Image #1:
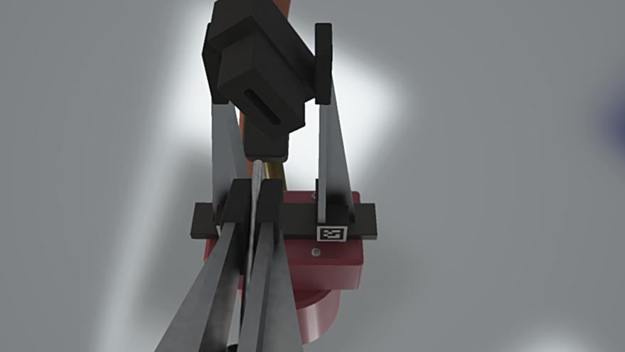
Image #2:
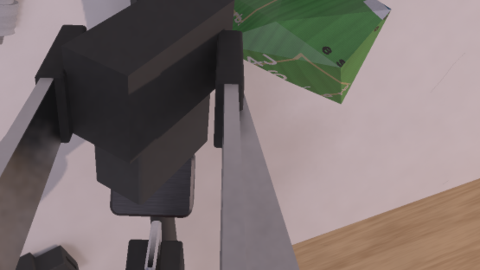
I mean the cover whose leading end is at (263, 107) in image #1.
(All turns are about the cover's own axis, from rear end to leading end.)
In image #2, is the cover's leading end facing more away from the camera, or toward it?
Away
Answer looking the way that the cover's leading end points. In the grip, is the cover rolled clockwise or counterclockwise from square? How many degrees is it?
Clockwise, 32 degrees
